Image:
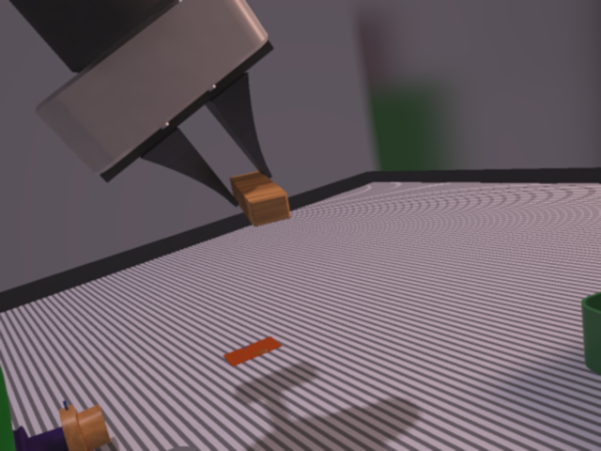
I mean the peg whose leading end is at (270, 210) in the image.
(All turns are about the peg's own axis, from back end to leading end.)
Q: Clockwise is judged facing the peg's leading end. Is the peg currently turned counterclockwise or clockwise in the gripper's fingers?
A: clockwise

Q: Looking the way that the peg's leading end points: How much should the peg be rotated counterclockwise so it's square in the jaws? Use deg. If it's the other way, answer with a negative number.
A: -27
